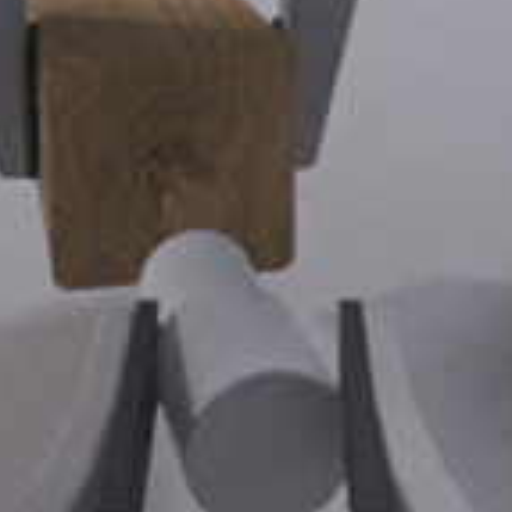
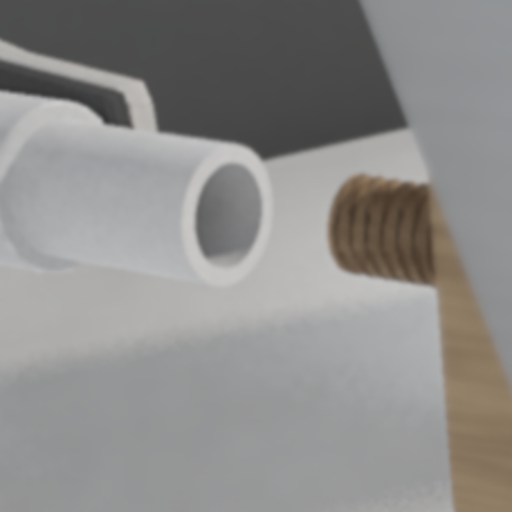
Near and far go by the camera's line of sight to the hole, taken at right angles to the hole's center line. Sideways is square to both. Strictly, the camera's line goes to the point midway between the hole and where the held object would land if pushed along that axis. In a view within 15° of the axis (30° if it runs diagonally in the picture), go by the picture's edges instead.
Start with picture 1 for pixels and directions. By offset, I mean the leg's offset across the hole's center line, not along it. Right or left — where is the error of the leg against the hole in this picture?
Right
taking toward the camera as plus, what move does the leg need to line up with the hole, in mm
-1.2 mm
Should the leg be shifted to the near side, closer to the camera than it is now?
No
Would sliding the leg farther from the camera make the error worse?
No
